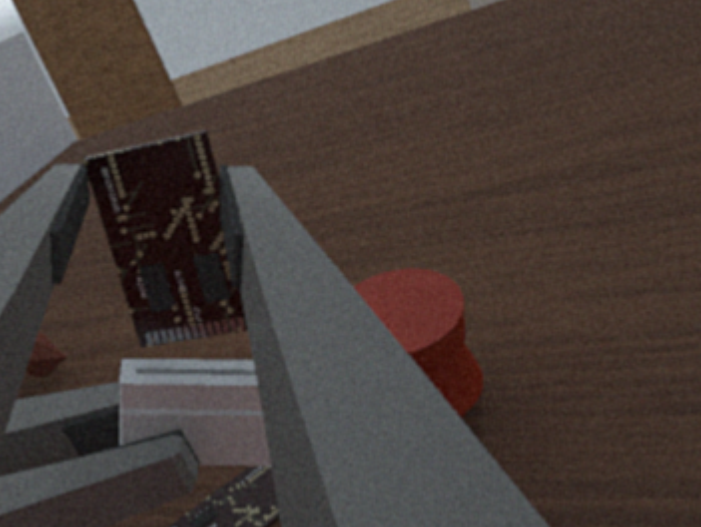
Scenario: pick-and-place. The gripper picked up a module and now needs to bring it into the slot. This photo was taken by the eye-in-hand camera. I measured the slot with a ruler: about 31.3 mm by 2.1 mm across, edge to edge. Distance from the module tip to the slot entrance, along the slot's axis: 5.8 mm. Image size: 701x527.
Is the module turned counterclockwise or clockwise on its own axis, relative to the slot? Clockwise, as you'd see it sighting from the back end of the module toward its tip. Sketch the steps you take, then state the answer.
Across its tip, its midline runs from [141, 346] to [259, 327]
Matched to the slot, that would run from [140, 350] to [258, 322]
So it's rolled about 7° clockwise
=> clockwise

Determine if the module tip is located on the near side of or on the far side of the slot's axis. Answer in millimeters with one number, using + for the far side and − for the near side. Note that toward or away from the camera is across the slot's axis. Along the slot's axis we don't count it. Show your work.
Tip at [199, 336], slot at [199, 371]
Gap along the axis ≈ 5.8 mm
Pushed straight in, it lands at [198, 357]
Its miss has a component of 14.6 px to the far side
Scale that way ≈ 2.57 px/mm
Offset = 14.6 / 2.57 = 5.7 mm
=> 5.7

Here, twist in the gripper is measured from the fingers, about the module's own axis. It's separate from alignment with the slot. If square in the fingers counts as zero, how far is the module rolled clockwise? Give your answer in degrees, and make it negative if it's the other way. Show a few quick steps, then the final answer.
Across its tip, its midline runs from [141, 346] to [259, 327]
Square in the fingers, that would run from [140, 350] to [258, 322]
So it's rolled about 7° clockwise
=> 7

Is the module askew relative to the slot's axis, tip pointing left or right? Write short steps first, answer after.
Tip at [199, 336]
50 mm back along its center line: [146, 153]
If it were straight, that would be at [203, 147]
The difference has a component of 57.1 px left
At about 4.22 px/mm, that's 57.1 / 4.22 = 13.5 mm
Its back end leans asin(13.5 / 50) = 16° that way, so its tip points right
=> right
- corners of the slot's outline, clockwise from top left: [135, 368], [262, 370], [263, 375], [135, 373]
